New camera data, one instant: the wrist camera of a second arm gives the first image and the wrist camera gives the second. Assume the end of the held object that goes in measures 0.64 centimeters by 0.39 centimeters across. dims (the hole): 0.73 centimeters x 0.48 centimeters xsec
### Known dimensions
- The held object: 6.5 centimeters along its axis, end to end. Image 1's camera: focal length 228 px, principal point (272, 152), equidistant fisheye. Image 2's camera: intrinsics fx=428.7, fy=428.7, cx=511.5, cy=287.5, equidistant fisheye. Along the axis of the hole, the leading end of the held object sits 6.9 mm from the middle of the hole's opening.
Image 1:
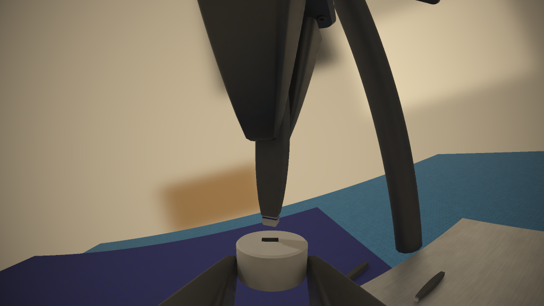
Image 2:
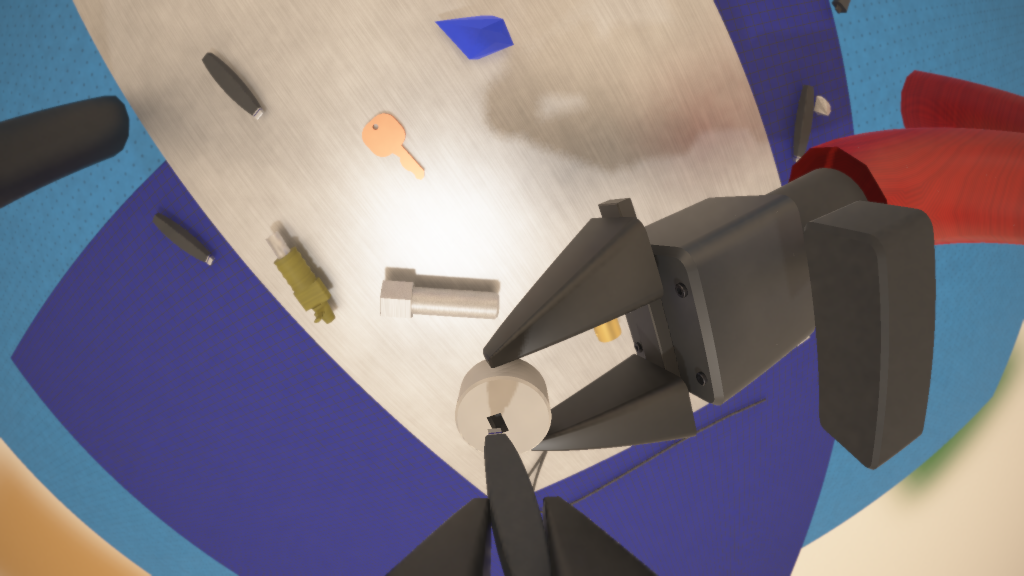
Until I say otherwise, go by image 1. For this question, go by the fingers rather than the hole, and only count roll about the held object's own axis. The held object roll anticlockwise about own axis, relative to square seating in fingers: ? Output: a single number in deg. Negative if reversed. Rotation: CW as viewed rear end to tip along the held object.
1
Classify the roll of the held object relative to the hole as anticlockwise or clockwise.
Clockwise
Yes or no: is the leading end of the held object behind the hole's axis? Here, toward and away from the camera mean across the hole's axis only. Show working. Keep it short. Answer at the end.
Image 1: tip at (270, 224), hole at (270, 239)
Image 2: tip at (494, 436), hole at (497, 424)
Let g be the gap along the axis, d the offset away from image 1's camera, and s the offset to the right in image 1
s ≈ 0.2 mm
In image 1 it looks 6.7 mm out along the axis: 0.93 g + 0.36 d = 6.7
In image 2 it looks -0.9 mm across the axis (right is positive): -0.91 d - 0.41 s = -0.9
Solving: g = 6.9 mm, d = 0.9 mm
Final answer: Yes
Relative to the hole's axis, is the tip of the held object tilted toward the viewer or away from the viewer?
Away
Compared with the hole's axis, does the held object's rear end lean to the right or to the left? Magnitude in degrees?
2° right
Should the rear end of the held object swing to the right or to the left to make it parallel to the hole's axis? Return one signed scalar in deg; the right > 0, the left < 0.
-2
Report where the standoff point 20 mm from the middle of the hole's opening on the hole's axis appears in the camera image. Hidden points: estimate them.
(269, 195)
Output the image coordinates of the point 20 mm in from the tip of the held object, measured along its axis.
(271, 180)
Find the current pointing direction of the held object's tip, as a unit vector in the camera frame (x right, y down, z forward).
[-0.03, 0.99, 0.16]
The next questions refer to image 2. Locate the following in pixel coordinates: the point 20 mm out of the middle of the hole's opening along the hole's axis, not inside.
(496, 462)
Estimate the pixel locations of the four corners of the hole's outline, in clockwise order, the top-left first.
(486, 417), (500, 412), (509, 430), (495, 435)
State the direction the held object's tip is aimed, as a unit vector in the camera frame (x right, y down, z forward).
[-0.15, -0.16, 0.98]
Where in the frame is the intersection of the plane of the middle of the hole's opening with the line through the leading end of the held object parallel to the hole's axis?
(495, 424)
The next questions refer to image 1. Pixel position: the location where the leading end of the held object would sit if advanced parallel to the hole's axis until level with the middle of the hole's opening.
(270, 238)
